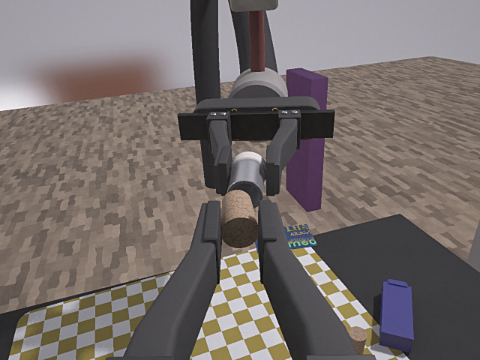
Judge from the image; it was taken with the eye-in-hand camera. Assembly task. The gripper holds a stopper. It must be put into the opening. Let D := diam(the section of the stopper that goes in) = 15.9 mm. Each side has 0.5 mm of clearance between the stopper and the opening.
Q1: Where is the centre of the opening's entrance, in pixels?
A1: (244, 196)
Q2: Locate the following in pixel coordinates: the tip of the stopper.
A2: (236, 202)
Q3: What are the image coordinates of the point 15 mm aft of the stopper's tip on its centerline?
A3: (238, 220)
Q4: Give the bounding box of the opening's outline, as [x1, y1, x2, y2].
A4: [230, 183, 259, 208]
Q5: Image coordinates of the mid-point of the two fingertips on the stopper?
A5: (239, 221)
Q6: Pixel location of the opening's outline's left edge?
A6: (230, 193)
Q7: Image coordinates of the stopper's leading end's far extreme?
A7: (234, 214)
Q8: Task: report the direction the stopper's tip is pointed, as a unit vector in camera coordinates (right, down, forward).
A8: [-0.07, -0.48, 0.87]
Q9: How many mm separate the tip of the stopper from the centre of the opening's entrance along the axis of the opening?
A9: 25.5 mm
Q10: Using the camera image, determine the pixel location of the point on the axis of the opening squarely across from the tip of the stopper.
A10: (240, 222)
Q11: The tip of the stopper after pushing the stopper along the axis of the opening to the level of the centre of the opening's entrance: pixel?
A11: (241, 177)
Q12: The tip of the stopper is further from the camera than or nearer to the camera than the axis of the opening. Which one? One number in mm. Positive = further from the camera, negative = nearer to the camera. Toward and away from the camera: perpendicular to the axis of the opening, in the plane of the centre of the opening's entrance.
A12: -11.7
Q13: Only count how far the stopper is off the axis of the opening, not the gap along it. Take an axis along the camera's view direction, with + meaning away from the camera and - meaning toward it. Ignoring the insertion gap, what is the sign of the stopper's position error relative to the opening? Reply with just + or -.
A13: -
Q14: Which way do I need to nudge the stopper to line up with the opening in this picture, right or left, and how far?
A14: Right, 3.8 mm
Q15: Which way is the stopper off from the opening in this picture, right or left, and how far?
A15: Left, 3.8 mm
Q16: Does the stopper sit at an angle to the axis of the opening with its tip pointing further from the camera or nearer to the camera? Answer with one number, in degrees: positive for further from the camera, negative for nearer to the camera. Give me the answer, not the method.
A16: 2
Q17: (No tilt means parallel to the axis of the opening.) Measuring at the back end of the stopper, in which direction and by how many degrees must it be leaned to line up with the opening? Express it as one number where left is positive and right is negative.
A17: +9°
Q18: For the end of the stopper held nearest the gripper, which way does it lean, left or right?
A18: right
